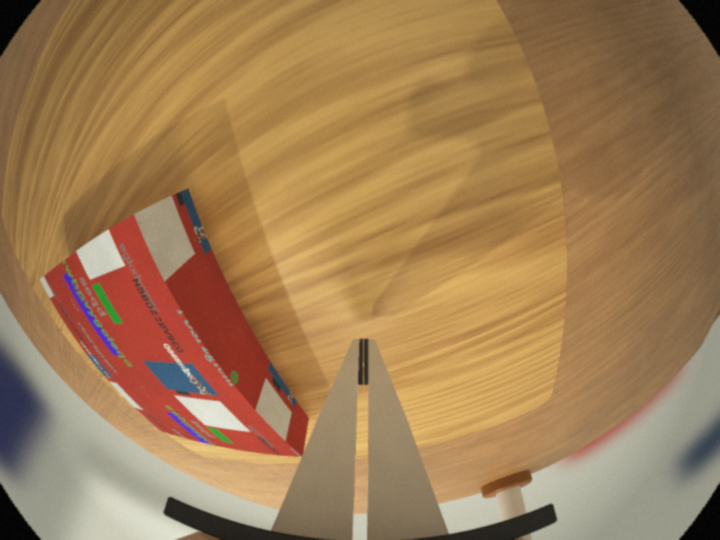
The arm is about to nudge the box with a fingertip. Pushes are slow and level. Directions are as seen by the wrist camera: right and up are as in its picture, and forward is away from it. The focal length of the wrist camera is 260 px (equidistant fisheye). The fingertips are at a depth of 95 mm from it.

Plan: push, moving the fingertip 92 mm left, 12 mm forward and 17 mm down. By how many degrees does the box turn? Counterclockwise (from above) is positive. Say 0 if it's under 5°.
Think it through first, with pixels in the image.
The push goes from (363, 342) to (184, 356).
In the image, it goes mostly left.
The center of mass is at (158, 361). Projected to the push's height, it's at (162, 354).
The push's line passes through the center of mass.
Pushing left, through the center of mass, slides it with almost no turn.
Answer: 0

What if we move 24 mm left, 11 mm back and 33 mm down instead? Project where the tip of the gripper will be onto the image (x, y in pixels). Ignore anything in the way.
(301, 428)

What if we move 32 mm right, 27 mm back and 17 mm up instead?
(478, 304)

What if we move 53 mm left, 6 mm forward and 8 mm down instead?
(241, 350)

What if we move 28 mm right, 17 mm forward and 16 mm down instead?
(423, 362)
